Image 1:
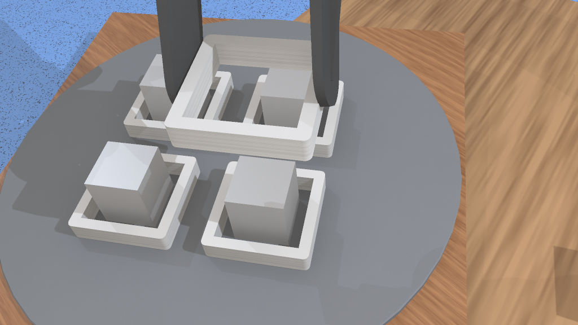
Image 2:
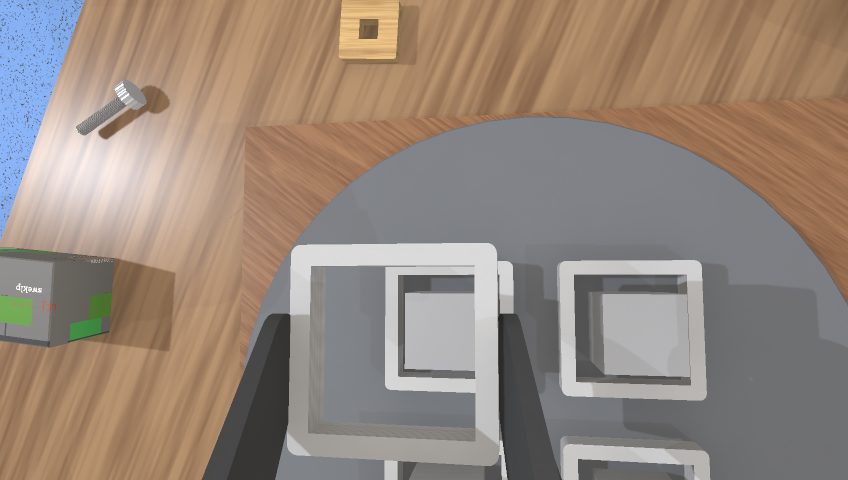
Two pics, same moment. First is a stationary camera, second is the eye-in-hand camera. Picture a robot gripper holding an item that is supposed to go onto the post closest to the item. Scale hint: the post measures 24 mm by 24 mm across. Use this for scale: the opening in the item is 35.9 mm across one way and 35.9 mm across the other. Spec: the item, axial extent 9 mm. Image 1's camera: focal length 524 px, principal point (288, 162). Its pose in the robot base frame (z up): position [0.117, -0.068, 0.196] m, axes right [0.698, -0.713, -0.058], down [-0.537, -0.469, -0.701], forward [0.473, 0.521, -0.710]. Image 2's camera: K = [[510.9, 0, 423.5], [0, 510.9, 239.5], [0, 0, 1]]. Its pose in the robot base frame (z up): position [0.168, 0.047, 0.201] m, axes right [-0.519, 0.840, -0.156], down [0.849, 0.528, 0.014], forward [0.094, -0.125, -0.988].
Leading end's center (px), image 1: (256, 103)
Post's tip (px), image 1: (260, 181)
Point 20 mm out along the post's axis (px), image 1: (254, 148)
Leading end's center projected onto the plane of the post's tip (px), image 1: (270, 185)
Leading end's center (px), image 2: (399, 344)
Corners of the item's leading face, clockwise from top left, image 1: (211, 55), (333, 63), (311, 162), (170, 147)
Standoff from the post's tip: 45 mm
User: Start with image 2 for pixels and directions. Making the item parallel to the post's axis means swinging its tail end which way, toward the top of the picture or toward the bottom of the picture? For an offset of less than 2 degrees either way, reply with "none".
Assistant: none
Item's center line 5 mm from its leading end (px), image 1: (254, 92)
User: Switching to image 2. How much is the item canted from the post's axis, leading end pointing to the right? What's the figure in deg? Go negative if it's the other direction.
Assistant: 0
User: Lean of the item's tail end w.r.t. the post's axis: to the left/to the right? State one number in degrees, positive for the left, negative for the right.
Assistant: 0
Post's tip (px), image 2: (442, 331)
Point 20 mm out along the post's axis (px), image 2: (433, 339)
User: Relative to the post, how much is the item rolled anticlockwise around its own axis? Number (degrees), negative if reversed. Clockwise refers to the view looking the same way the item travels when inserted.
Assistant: 0
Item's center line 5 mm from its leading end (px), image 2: (394, 347)
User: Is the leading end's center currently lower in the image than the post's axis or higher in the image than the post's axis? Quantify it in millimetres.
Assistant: Higher, 2 mm
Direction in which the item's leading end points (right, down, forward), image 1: [0.08, 0.63, 0.77]
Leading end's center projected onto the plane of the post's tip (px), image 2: (428, 326)
